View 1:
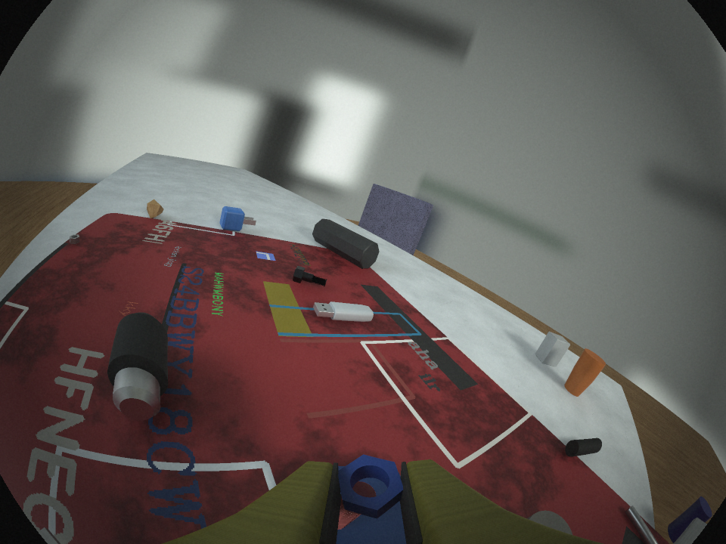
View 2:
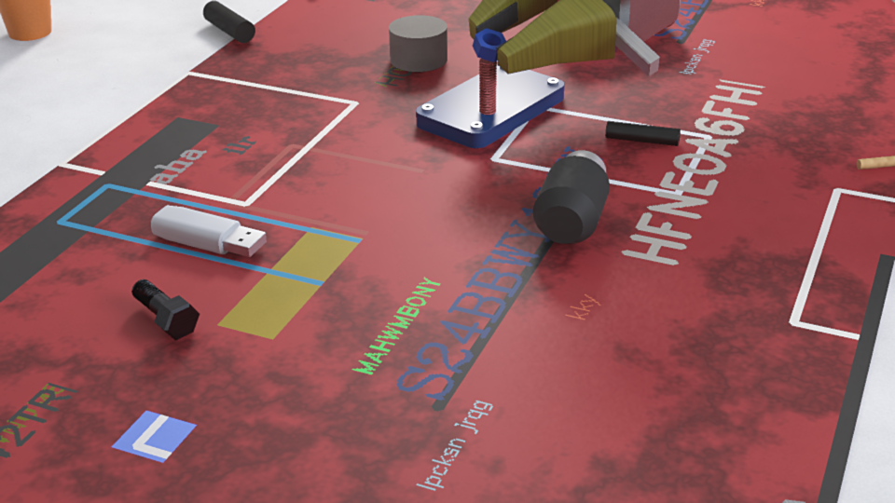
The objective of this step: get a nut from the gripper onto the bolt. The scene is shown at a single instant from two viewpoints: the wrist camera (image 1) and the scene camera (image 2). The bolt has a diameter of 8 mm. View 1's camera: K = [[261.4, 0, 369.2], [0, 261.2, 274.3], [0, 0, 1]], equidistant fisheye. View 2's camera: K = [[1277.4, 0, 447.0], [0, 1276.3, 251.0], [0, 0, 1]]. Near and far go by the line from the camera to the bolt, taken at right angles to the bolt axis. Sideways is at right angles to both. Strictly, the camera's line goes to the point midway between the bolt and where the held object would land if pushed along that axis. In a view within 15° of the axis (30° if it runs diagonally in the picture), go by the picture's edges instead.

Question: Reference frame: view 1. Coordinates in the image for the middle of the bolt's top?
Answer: x=361, y=494
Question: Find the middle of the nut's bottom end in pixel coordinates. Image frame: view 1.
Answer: x=370, y=492
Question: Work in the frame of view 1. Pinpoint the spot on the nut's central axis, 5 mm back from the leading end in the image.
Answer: x=369, y=484
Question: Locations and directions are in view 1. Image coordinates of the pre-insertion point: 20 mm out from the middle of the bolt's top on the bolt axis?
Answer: x=395, y=457
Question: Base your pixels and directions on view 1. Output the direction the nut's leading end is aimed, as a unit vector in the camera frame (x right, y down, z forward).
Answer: [0.01, 0.94, 0.33]
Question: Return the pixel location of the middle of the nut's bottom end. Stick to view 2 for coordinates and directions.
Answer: x=488, y=51
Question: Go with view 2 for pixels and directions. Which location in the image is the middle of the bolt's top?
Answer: x=488, y=60
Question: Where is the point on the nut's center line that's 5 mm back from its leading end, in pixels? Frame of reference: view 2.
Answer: x=490, y=42
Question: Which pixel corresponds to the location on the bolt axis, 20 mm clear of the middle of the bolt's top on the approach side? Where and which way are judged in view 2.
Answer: x=488, y=17
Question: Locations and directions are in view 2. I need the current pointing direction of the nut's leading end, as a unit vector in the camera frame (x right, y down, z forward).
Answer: [-0.21, 0.65, 0.73]
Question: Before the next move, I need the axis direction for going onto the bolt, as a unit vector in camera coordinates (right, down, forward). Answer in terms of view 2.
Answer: [0.01, 0.84, 0.54]
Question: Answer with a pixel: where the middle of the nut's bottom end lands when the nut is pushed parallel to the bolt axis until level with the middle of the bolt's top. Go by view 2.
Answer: x=488, y=59
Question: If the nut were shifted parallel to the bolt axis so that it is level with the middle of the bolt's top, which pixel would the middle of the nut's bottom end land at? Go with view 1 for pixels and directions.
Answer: x=364, y=497
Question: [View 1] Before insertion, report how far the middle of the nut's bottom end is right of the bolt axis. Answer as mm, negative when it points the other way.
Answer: 1.2
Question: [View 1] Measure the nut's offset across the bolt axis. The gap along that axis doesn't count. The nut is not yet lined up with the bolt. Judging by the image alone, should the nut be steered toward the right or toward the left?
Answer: Toward the left
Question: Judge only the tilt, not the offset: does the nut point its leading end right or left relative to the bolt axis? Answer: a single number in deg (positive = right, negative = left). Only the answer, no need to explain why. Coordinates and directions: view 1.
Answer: 15.6
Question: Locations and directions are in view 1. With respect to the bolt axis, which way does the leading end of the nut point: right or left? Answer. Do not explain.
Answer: right
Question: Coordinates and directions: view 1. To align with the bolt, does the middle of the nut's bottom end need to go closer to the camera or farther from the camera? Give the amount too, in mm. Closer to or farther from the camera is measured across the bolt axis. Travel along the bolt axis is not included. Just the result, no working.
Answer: farther, 0.1 mm
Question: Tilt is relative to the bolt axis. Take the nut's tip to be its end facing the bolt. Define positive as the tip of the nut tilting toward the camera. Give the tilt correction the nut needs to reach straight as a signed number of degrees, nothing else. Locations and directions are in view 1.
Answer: 13.1
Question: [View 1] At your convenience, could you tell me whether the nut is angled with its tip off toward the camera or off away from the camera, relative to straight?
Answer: Away
